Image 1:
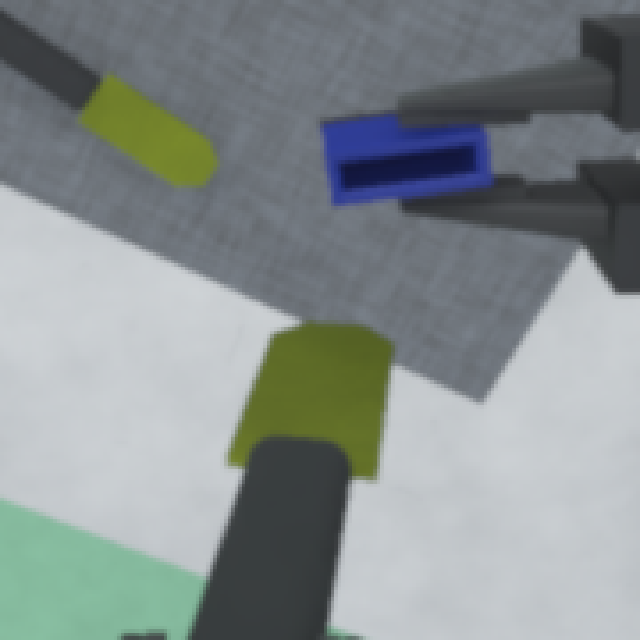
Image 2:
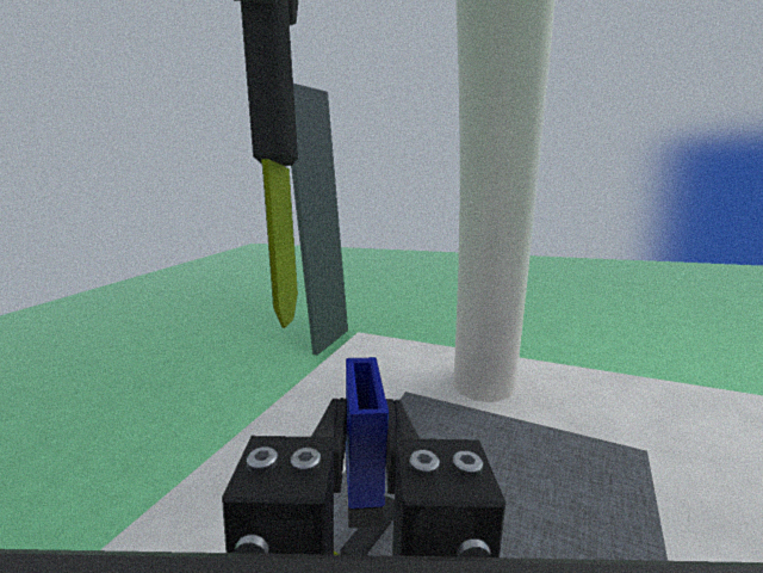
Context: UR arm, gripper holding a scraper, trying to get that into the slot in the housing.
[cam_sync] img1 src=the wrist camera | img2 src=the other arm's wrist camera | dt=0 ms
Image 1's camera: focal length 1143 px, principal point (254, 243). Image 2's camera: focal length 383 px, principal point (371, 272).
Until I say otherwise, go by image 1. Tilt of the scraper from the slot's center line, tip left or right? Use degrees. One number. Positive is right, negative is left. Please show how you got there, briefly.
Tip at (336, 324)
50 mm back along its center line: (302, 464)
If it were straight, that would be at (351, 442)
The difference has a component of 53.8 px left
At about 7.07 px/mm, that's 53.8 / 7.07 = 7.6 mm
Its rear end leans asin(7.6 / 50) = 9° that way, so its tip points right
Answer: +9
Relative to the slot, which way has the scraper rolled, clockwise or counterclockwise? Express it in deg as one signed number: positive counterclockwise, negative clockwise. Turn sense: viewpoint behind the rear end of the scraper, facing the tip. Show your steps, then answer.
Across its tip, its midline runs from (308, 322) to (365, 327)
Matched to the slot, that would run from (308, 327) to (365, 322)
So it's rolled about 10° clockwise
Answer: -10
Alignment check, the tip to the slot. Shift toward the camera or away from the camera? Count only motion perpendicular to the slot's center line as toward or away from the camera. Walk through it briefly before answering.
Image 1: tip at (336, 324), slot at (409, 169)
Image 2: tip at (288, 323), slot at (364, 381)
Let g be the gap along the axis, d the offset away from image 1's camera, and s the offset to the right in image 1
s ≈ -20.4 mm
In image 1 it looks 19.2 mm out along the axis: 0.22 g + 0.95 d + 0.21 s = 19.2
In image 2 it looks 17.9 mm out along the axis: 0.85 g - 0.12 d - 0.52 s = 17.9
Solving: g = 11.7 mm, d = 22.0 mm
Answer: toward
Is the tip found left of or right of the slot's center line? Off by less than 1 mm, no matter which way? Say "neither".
left
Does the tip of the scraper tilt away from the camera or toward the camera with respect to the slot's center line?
toward
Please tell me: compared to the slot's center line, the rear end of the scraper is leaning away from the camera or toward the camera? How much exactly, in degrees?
away, 2°
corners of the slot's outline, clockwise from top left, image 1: (339, 164), (475, 144), (478, 174), (343, 193)
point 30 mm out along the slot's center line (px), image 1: (428, 206)
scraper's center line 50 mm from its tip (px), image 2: (276, 168)
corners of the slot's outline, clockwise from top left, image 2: (353, 361), (370, 360), (379, 407), (358, 408)
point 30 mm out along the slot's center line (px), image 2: (367, 288)
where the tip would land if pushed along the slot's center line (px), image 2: (289, 356)
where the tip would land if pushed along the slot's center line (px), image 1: (334, 304)
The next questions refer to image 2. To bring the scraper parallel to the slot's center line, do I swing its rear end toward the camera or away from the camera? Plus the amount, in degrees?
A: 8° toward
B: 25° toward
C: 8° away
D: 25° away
A
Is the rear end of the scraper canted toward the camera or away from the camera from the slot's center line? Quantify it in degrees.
away, 8°
